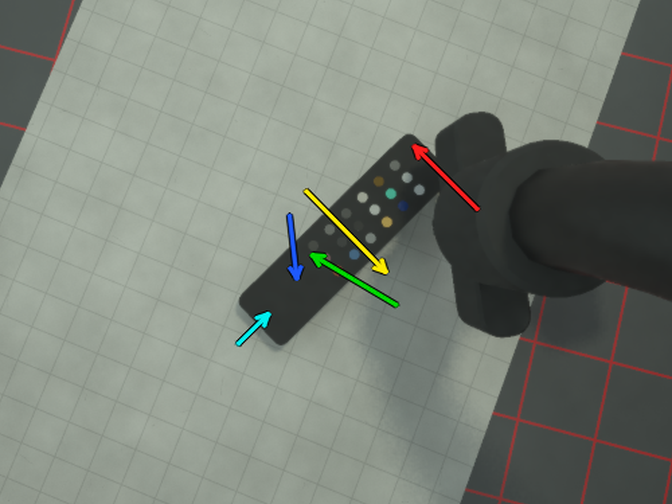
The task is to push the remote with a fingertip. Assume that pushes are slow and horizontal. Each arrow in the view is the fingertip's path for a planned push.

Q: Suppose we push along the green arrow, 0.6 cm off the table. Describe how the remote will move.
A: It slides, and turns clockwise by about 25° (seen from above).
